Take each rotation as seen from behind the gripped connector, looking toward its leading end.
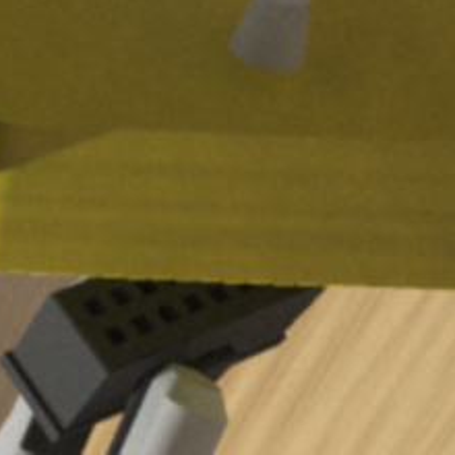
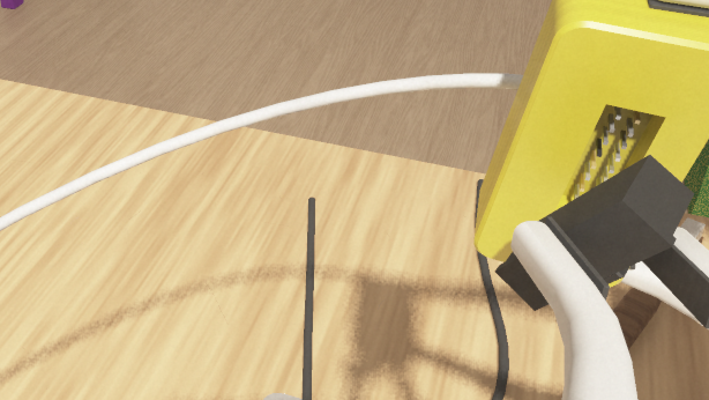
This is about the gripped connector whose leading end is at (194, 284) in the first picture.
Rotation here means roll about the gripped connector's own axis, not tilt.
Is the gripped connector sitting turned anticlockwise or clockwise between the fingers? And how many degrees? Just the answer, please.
25.3 degrees clockwise
